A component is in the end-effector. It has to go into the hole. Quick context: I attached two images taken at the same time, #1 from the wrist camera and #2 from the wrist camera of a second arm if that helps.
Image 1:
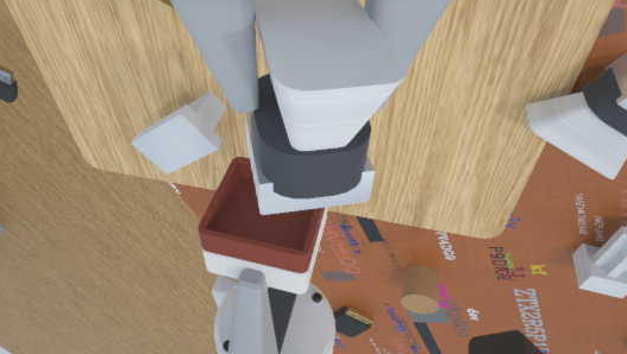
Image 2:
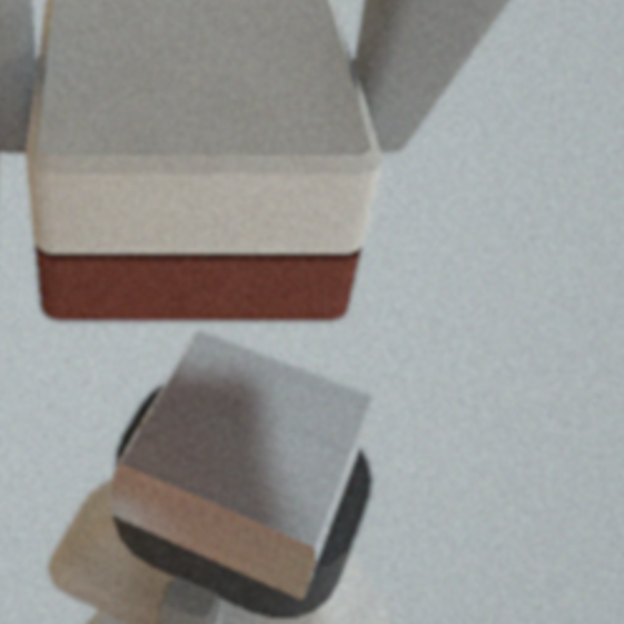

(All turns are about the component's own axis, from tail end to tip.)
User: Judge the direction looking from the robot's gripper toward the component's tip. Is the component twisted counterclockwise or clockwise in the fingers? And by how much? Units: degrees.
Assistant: 9° counterclockwise

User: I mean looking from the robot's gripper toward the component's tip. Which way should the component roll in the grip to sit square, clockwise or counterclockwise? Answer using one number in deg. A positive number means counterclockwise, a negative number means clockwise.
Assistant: -9

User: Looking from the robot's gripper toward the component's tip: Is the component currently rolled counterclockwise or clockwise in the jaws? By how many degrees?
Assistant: 9° counterclockwise

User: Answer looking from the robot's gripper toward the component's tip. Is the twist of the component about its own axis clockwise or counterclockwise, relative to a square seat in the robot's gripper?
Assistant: Counterclockwise
